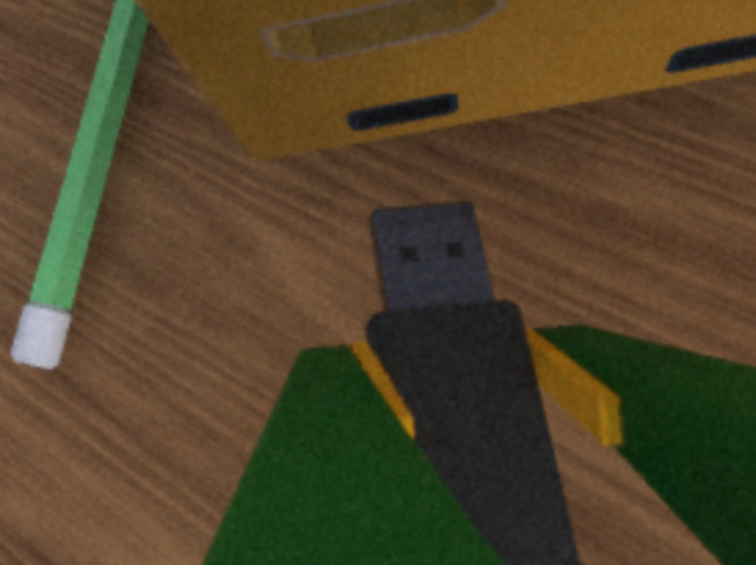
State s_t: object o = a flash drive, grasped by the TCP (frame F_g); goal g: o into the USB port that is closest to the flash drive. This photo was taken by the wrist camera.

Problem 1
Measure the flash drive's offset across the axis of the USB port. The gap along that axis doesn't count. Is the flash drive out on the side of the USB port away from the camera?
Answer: No
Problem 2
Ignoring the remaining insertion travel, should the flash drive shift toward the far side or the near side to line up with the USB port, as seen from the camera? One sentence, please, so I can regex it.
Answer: It should shift toward the far side.
